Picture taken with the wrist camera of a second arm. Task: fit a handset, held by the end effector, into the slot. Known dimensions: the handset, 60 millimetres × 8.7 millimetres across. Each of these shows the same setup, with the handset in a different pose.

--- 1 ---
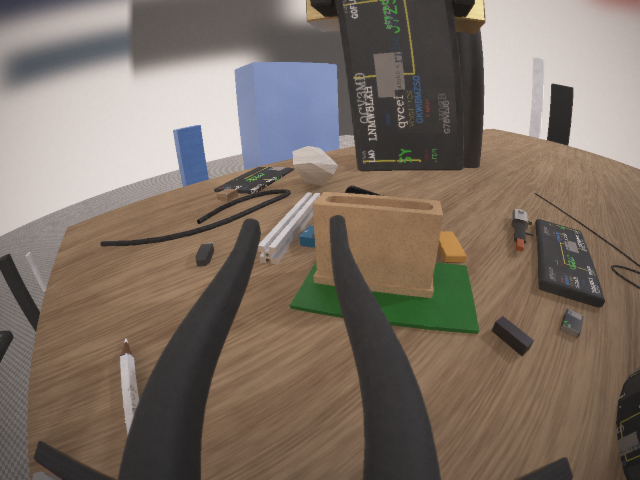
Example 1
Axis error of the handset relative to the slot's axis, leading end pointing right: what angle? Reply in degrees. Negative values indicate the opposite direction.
5
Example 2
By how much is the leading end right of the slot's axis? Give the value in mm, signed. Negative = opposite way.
17.2
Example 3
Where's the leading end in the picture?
[410, 168]
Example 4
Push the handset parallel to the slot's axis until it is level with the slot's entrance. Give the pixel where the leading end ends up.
[407, 204]
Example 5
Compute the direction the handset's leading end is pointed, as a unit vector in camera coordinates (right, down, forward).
[0.13, 0.88, 0.45]

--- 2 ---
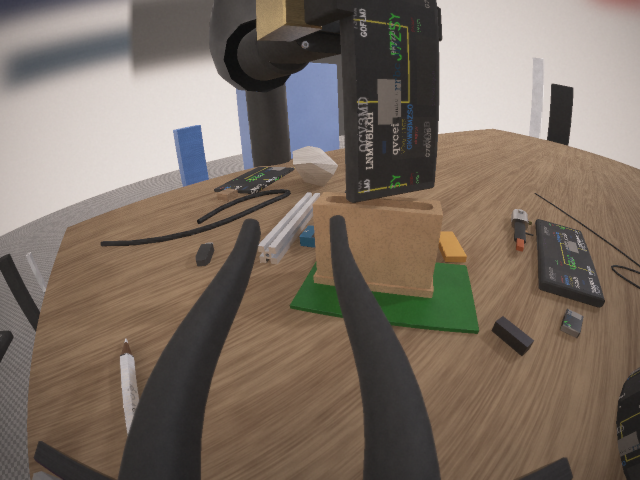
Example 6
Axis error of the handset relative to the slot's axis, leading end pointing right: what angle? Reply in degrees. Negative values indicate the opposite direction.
0
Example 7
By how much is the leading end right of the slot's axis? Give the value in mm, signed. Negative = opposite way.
8.6
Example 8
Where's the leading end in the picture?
[393, 193]
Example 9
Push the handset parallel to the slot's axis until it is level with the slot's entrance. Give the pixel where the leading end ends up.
[393, 202]
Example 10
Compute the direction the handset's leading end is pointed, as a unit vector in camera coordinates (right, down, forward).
[0.05, 0.88, 0.47]

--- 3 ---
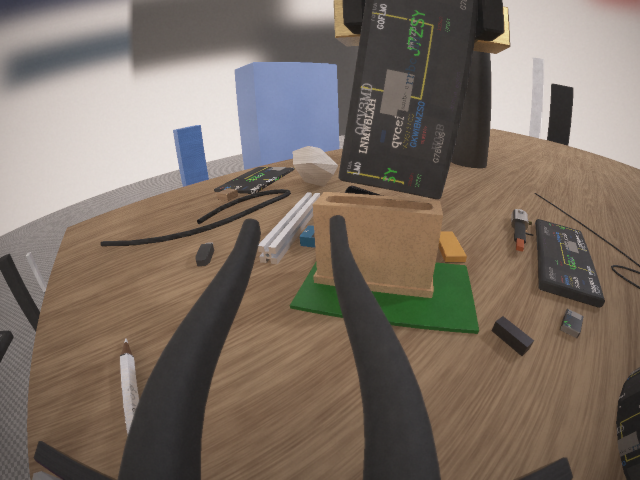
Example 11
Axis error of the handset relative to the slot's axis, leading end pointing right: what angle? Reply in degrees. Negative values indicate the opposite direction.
-10
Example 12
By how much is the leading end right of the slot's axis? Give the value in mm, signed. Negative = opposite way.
6.4
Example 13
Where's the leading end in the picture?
[390, 188]
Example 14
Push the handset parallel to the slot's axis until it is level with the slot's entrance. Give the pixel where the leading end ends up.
[389, 204]
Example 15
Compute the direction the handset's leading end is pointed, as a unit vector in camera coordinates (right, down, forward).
[-0.14, 0.88, 0.45]

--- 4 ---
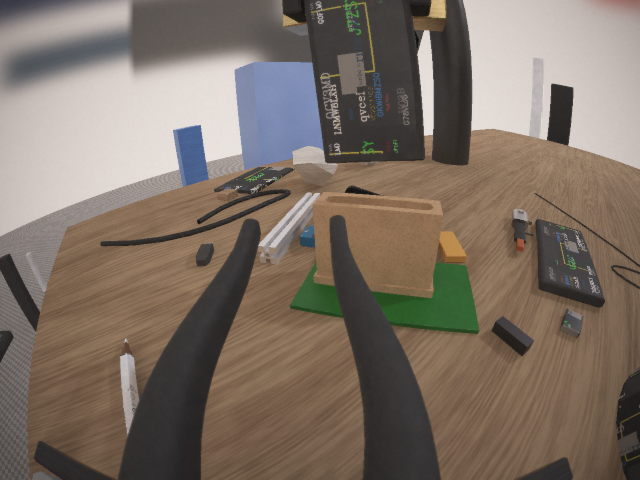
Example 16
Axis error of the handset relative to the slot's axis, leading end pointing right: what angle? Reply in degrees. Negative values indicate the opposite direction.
5
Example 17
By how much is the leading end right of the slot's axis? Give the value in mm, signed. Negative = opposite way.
-3.2
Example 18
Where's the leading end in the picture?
[374, 160]
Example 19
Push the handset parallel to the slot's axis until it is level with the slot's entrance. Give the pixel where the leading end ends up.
[373, 196]
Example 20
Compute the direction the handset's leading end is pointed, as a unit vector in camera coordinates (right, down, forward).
[0.12, 0.90, 0.42]

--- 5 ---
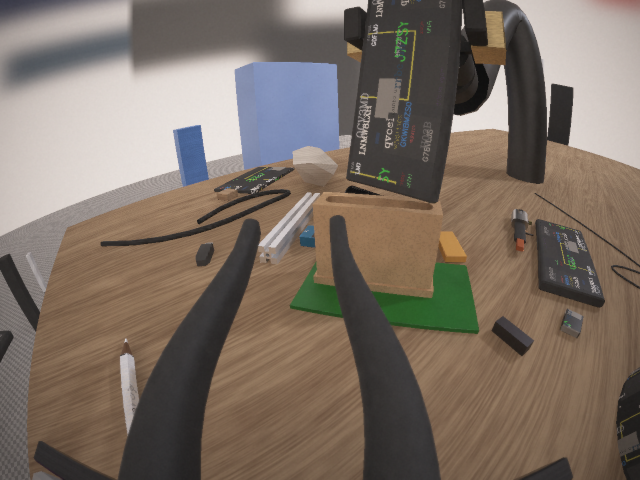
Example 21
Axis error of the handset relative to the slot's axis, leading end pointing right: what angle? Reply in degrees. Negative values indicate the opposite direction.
-7
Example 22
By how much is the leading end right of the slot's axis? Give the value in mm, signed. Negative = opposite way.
5.6
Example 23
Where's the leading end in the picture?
[388, 190]
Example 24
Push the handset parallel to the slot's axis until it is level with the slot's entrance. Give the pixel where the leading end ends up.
[388, 202]
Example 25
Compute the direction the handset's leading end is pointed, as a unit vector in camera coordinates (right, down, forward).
[-0.12, 0.93, 0.34]

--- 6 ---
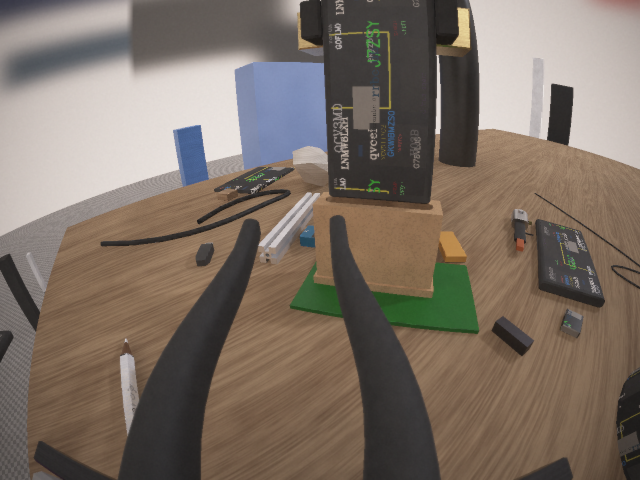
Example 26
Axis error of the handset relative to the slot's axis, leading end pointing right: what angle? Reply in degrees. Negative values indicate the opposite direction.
0
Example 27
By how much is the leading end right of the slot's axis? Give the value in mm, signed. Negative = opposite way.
0.0
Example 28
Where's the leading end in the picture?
[378, 198]
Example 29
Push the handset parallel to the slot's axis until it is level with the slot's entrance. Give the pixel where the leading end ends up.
[378, 201]
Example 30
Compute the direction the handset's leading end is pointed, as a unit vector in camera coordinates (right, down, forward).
[0.04, 0.89, 0.45]

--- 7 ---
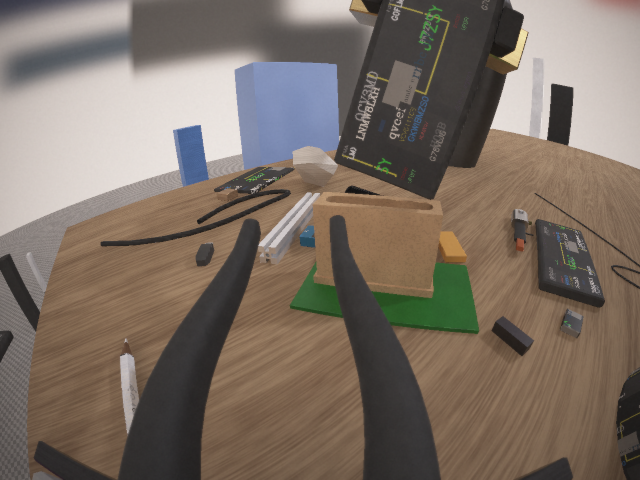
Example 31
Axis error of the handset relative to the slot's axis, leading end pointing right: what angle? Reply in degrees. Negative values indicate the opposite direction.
-18
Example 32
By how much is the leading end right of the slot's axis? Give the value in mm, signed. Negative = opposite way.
2.4
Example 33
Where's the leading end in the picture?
[383, 179]
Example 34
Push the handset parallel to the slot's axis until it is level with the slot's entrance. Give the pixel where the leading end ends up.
[382, 204]
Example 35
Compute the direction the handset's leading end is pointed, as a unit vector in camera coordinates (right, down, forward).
[-0.26, 0.83, 0.50]

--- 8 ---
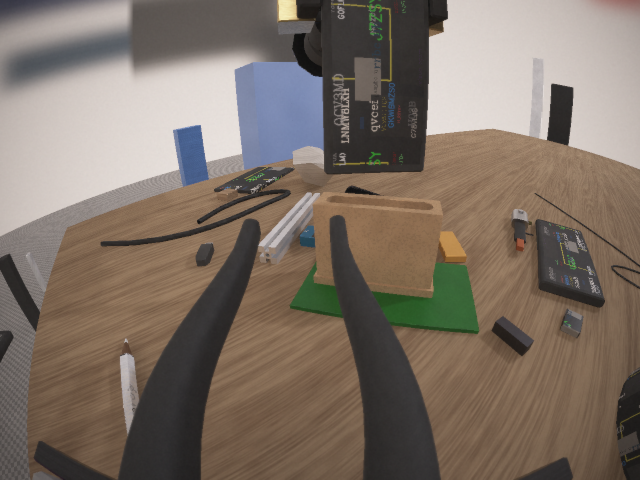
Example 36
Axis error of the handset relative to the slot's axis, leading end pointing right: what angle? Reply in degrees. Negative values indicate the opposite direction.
-1
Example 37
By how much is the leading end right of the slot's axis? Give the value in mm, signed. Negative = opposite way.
-2.2
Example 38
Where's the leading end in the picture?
[375, 171]
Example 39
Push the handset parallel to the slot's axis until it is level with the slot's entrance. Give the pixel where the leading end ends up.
[375, 199]
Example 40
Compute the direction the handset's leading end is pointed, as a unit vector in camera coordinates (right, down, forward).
[0.02, 0.89, 0.46]
